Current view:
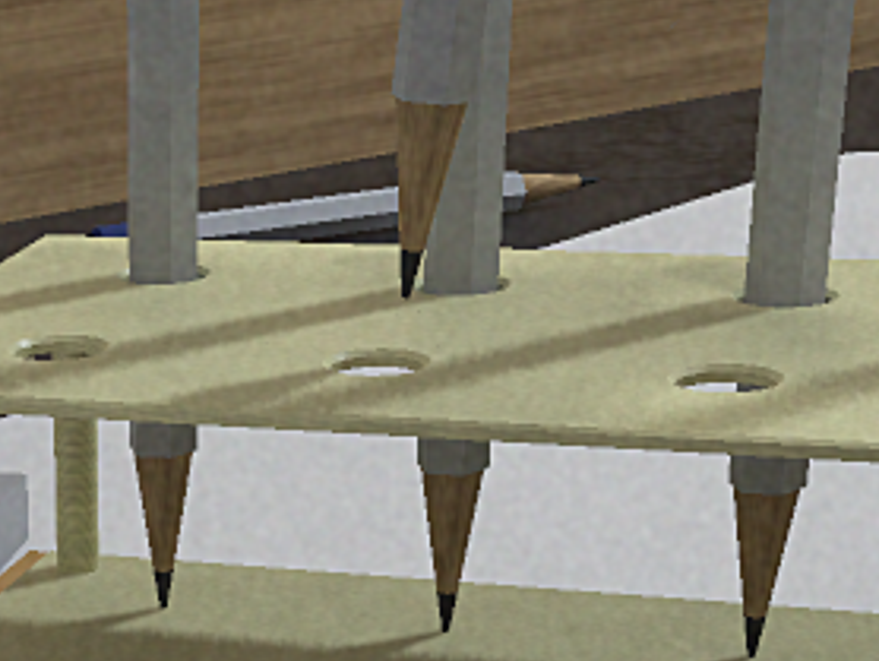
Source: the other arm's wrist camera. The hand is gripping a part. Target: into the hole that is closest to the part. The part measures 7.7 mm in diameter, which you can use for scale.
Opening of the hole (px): (376, 361)
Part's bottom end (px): (405, 297)
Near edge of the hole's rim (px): (376, 374)
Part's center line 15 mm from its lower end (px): (427, 133)
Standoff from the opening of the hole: 5 mm
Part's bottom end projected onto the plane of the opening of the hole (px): (403, 353)
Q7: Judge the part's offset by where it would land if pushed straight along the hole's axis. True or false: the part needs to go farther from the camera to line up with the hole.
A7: False
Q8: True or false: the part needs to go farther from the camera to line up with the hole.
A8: False
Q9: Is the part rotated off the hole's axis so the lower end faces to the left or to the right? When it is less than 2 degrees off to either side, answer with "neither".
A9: Left
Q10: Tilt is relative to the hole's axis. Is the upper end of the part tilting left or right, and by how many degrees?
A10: Right, 6 degrees
